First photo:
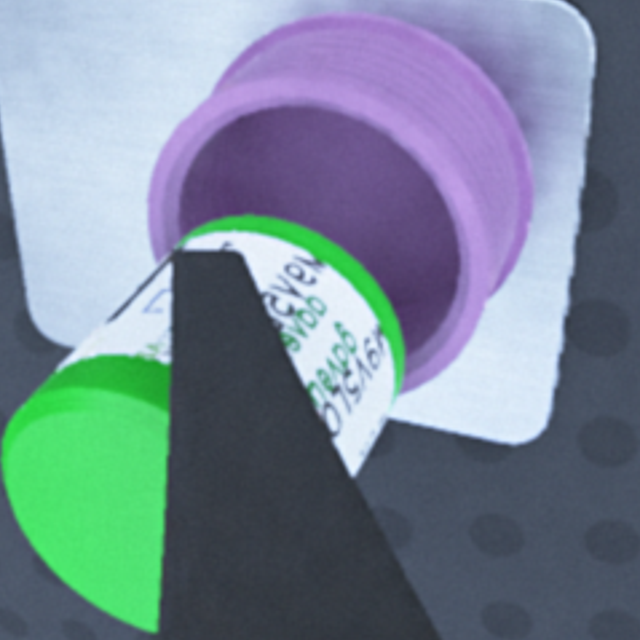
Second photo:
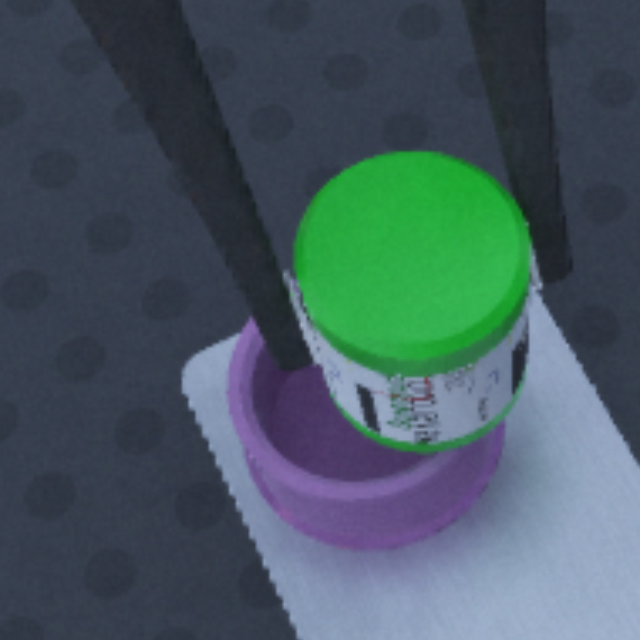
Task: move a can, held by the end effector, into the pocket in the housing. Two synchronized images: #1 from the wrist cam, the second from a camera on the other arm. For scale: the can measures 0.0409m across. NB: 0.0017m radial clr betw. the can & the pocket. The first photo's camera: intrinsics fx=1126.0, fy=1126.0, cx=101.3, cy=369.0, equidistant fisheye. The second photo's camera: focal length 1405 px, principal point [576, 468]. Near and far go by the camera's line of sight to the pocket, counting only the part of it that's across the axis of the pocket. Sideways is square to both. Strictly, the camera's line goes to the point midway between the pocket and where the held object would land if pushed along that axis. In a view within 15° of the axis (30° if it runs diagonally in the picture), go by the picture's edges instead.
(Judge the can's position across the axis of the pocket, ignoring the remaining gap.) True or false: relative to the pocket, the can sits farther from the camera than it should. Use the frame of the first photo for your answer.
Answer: True

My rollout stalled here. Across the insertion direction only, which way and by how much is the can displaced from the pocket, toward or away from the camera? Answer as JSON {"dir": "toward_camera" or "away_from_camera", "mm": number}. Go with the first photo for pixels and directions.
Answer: {"dir": "away_from_camera", "mm": 13.9}

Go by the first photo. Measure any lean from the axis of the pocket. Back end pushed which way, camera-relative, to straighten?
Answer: Toward the camera.
